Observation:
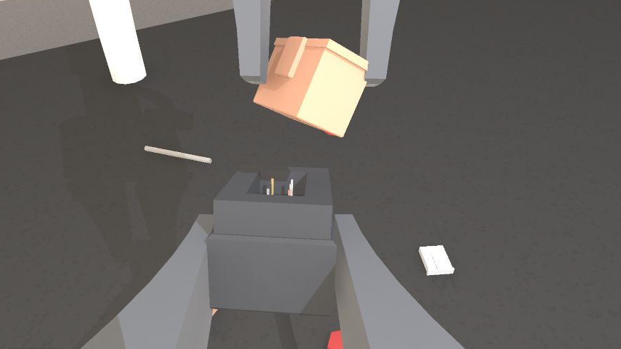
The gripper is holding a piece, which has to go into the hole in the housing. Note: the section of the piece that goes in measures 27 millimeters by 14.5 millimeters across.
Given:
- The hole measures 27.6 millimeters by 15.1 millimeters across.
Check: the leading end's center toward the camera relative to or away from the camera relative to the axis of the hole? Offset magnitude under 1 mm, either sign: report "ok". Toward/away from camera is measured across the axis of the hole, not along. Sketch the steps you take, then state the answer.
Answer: Leading end at [294, 118], hole at [279, 181]
Gap along the axis ≈ 18.3 mm
Pushed straight in, it lands at [292, 184]
Its miss has a component of 2.6 px toward the camera
Scale that way ≈ 0.89 px/mm
Offset = 2.6 / 0.89 = 2.9 mm
So: toward

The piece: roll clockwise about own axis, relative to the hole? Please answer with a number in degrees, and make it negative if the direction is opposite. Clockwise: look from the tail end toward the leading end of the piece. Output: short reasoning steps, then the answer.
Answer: Across its leading end, its midline runs from [272, 108] to [315, 127]
Matched to the hole, that would run from [269, 108] to [319, 129]
So it's rolled about 31° counterclockwise
So: -31

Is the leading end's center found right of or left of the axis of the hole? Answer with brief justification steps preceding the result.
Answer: Leading end at [294, 118], hole at [279, 181]
Gap along the axis ≈ 18.3 mm
Pushed straight in, it lands at [292, 184]
Its miss has a component of 12.8 px right
Scale that way ≈ 3.55 px/mm
Offset = 12.8 / 3.55 = 3.6 mm
So: right

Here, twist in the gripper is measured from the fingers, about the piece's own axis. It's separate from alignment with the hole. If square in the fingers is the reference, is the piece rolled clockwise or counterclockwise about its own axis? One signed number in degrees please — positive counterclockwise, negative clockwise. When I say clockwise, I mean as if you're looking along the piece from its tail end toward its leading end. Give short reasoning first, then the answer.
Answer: Across its leading end, its midline runs from [272, 108] to [315, 127]
Square in the fingers, that would run from [269, 108] to [319, 129]
So it's rolled about 33° counterclockwise
So: 33

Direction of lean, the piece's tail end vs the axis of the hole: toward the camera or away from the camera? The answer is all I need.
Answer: away

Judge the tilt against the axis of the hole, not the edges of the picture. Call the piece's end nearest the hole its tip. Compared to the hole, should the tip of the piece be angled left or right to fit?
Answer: Right.

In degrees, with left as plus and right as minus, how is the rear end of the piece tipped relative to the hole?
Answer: -21°
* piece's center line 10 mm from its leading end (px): [309, 83]
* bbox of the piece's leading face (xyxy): [252, 101, 342, 138]
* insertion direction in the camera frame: [-0.02, 0.97, 0.25]
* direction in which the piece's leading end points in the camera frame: [-0.39, 0.91, 0.13]
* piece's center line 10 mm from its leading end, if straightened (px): [295, 80]
